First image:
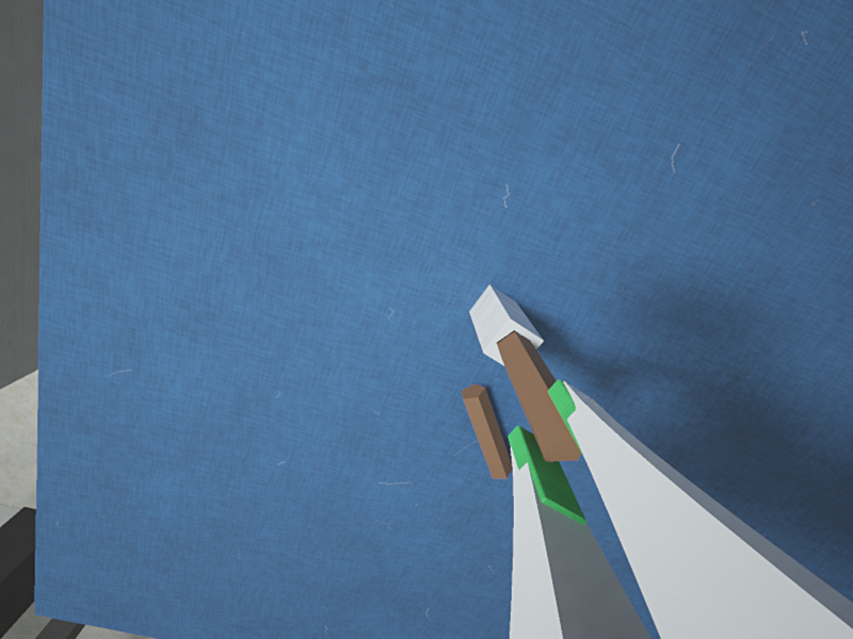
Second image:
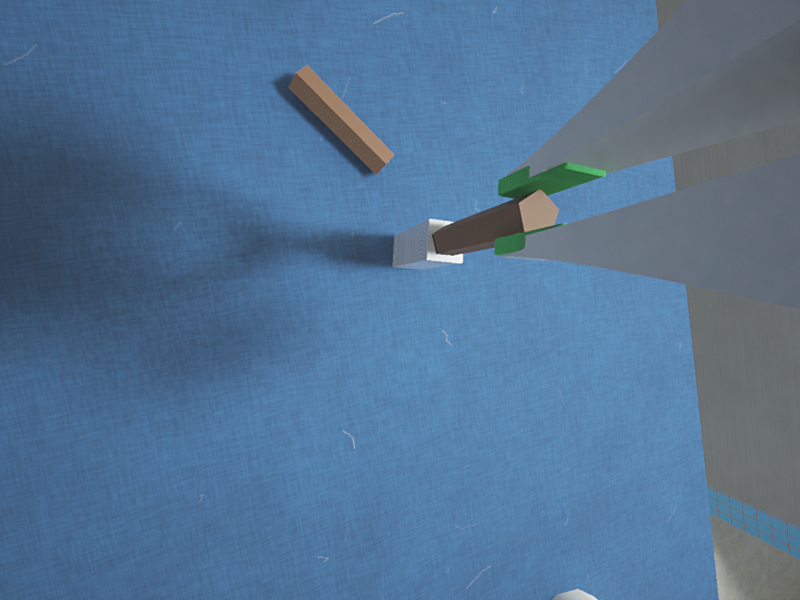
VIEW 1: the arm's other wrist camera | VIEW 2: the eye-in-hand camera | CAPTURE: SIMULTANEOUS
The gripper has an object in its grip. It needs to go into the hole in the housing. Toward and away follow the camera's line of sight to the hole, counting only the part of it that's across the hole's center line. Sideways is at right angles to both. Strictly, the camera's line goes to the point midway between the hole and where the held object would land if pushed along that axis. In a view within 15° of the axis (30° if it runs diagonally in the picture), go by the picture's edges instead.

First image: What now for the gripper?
It's lined up and straight, so slide it straight in.
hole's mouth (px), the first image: (513, 346)
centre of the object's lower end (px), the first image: (514, 348)
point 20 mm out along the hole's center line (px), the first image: (523, 366)
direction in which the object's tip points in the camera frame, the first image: [-0.01, -0.35, 0.93]
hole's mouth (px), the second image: (446, 241)
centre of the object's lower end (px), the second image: (447, 240)
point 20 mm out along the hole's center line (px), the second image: (465, 235)
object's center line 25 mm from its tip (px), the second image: (472, 233)
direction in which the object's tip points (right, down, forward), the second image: [-0.32, -0.02, 0.95]
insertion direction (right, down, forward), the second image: [-0.32, -0.02, 0.95]
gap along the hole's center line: 1.6 mm
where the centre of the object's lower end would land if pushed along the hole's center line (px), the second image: (446, 241)
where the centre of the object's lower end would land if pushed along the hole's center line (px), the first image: (513, 346)
